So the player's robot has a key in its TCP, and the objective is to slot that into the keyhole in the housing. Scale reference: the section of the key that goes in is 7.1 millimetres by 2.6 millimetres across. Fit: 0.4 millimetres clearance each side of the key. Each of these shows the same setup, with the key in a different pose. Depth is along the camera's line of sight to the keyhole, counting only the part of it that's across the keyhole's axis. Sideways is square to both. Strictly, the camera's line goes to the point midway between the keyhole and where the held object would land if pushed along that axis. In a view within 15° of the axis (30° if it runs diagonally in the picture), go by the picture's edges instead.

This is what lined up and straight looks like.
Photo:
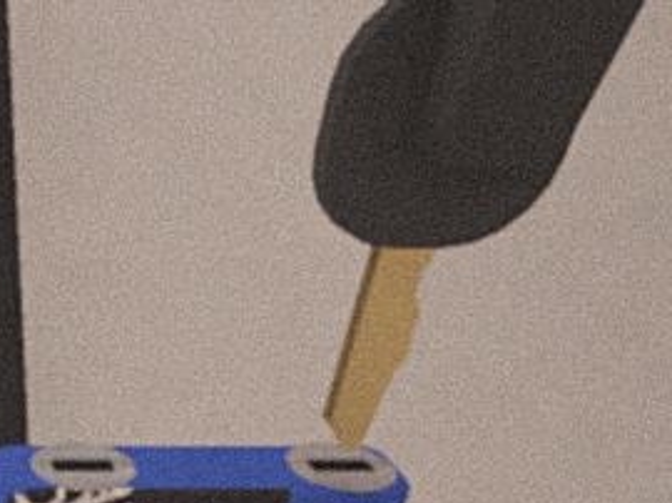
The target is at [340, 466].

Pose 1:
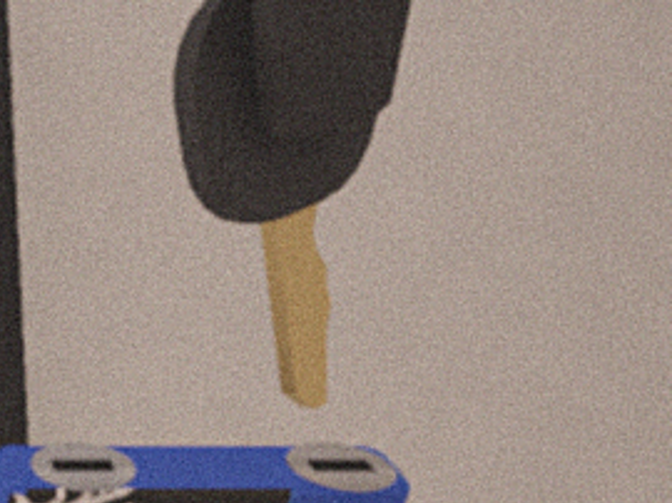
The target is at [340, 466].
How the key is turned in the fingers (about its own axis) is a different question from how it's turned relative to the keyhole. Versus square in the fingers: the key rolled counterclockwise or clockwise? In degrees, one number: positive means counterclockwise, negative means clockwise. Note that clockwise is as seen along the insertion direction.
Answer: 26
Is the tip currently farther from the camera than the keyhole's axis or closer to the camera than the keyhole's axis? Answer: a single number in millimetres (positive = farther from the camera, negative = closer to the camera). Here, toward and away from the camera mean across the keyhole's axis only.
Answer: 3
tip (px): [312, 404]

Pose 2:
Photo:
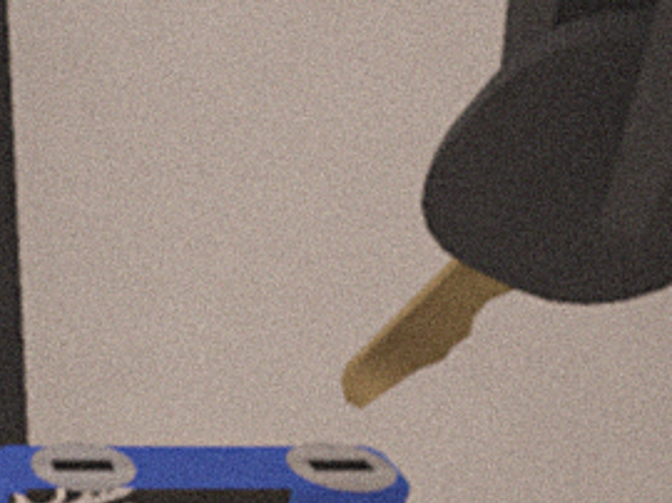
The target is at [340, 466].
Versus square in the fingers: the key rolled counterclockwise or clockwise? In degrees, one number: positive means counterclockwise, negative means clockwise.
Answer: -22
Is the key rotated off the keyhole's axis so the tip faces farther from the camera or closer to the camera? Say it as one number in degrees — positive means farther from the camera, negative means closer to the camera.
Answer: 28
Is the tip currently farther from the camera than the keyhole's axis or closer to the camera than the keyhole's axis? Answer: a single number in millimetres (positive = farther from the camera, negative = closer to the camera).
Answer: 1
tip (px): [355, 397]

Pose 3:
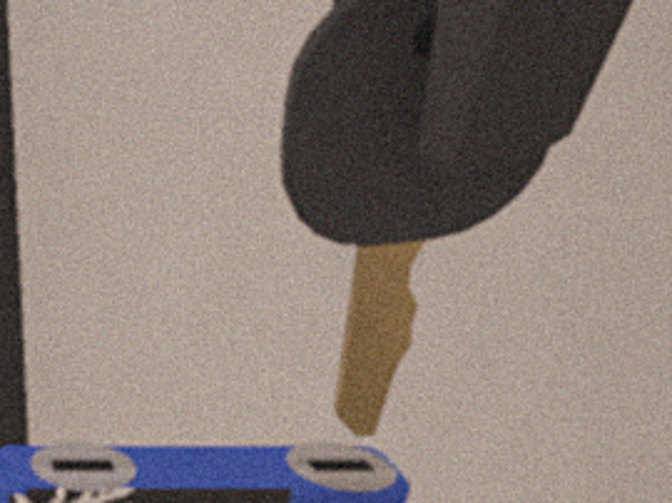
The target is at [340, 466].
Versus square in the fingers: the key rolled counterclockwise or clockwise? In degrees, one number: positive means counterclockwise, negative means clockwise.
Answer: -23
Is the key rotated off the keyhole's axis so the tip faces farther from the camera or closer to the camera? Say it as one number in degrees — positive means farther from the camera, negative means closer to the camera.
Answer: 9
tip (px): [362, 430]

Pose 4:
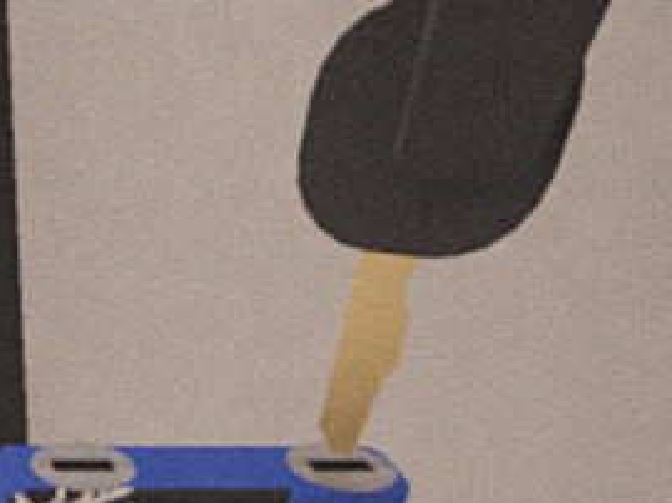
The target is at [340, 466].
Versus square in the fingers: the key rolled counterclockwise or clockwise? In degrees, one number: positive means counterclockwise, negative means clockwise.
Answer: -14
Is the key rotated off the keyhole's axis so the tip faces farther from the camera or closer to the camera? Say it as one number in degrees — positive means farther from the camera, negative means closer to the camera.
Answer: -1
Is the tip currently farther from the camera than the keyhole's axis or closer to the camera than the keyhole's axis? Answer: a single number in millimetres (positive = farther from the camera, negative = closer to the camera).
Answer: 0
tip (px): [344, 451]

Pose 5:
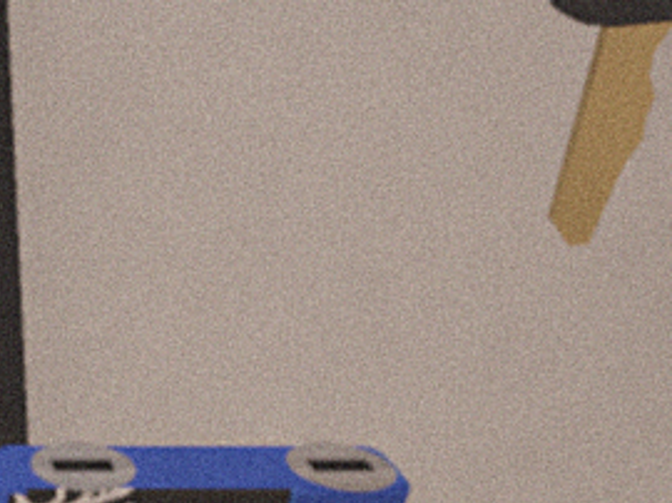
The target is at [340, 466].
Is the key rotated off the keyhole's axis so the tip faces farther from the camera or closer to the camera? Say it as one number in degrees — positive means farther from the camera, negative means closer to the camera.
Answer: 7
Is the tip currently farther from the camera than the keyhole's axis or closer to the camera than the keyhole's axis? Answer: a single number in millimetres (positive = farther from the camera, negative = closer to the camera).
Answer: 28
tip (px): [575, 241]

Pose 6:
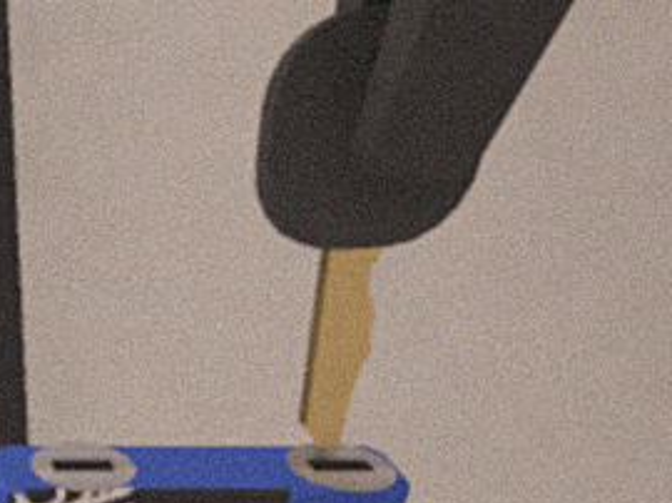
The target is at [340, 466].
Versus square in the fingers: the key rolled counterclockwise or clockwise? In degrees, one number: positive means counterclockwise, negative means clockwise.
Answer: 3
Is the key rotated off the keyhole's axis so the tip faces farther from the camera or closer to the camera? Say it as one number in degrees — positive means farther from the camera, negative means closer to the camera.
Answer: -7
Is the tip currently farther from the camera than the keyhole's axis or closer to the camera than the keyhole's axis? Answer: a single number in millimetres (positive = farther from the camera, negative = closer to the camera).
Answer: 4
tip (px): [325, 444]

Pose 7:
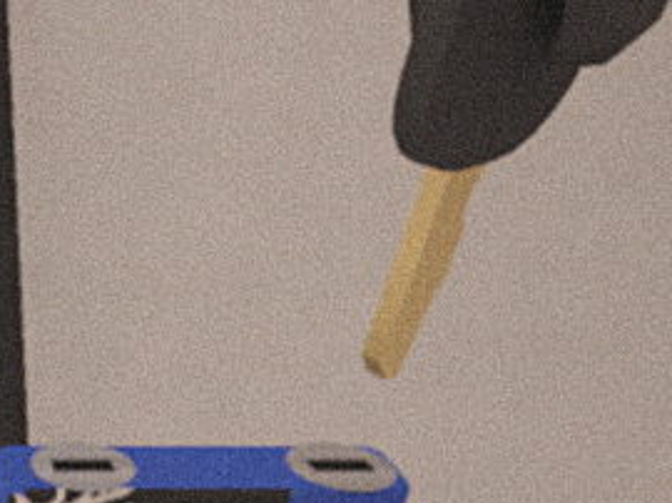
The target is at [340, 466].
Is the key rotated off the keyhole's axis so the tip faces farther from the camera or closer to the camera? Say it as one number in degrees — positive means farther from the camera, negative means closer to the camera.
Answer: 6
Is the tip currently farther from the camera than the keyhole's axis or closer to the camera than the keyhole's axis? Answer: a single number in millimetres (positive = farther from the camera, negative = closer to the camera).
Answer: 1
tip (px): [382, 373]
